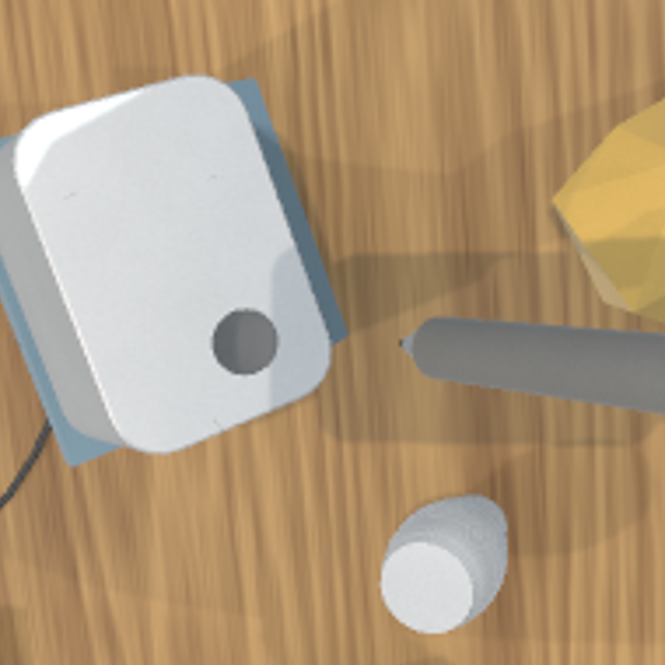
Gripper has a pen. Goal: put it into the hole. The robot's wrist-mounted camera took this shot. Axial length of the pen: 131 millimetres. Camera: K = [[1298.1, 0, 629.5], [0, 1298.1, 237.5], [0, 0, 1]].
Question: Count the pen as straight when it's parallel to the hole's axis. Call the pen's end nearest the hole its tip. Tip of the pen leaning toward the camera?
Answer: Yes

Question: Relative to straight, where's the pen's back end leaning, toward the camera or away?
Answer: It's leaning away from the camera.

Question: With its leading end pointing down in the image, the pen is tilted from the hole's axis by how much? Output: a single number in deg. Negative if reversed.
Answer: -3.5

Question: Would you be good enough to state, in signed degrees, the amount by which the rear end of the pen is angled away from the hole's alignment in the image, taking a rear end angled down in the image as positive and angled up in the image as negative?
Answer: +3.5°

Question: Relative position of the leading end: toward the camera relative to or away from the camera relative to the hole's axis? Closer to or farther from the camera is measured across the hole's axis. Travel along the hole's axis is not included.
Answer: away

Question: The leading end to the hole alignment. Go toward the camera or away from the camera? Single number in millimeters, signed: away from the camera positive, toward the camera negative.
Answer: -25.5
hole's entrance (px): (245, 342)
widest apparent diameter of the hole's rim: 67 px
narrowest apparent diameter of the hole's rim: 65 px
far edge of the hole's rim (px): (278, 341)
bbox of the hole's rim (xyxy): [212, 308, 278, 375]
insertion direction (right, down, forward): [-0.55, 0.07, 0.83]
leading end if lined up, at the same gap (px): (257, 341)
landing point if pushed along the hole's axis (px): (387, 343)
